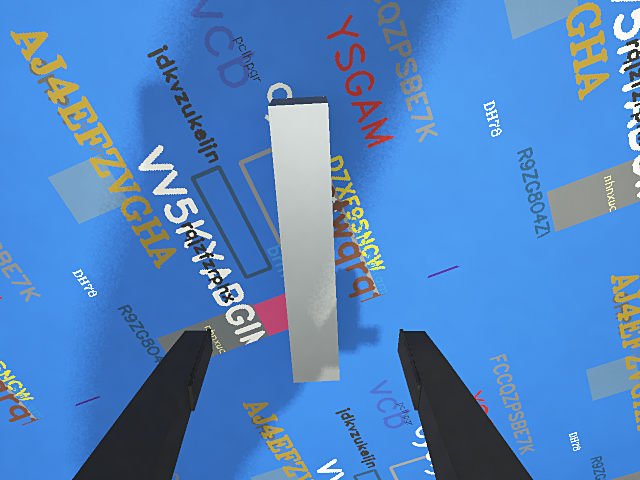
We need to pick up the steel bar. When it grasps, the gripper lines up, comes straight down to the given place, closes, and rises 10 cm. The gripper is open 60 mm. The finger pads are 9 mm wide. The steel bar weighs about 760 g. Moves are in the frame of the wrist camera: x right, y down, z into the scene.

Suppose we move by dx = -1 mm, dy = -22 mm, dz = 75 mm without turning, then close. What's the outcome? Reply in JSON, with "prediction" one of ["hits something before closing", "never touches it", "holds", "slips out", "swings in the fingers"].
{"prediction": "never touches it"}

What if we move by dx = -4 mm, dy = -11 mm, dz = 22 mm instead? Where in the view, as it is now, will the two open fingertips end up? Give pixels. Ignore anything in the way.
[215, 296] and [378, 297]

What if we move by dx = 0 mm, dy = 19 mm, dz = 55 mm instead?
[241, 355] and [377, 355]
